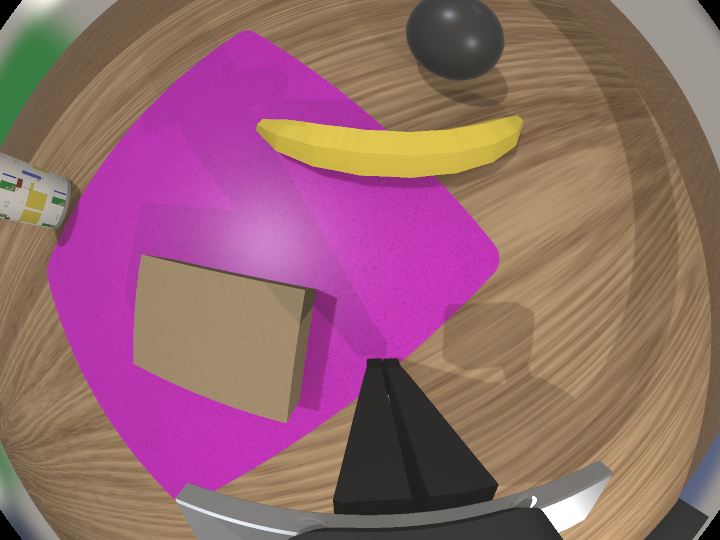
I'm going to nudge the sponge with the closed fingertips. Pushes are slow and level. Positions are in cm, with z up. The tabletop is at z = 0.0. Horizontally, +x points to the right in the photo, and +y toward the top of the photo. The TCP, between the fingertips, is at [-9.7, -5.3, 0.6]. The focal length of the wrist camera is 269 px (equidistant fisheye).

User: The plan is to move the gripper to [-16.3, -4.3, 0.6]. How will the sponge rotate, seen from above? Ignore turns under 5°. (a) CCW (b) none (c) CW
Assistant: b

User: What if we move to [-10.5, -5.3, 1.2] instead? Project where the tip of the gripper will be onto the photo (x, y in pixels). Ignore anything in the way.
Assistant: [366, 369]
